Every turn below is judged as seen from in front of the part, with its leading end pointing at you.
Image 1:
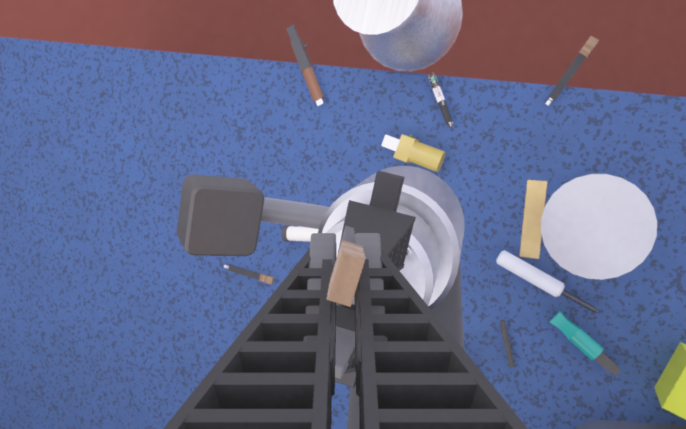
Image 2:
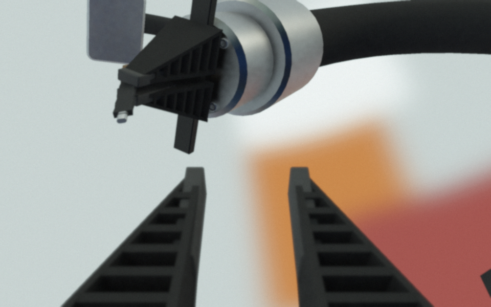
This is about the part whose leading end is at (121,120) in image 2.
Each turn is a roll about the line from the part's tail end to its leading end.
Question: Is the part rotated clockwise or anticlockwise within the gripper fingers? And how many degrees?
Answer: 17 degrees anticlockwise
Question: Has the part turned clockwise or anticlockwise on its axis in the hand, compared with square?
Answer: Anticlockwise
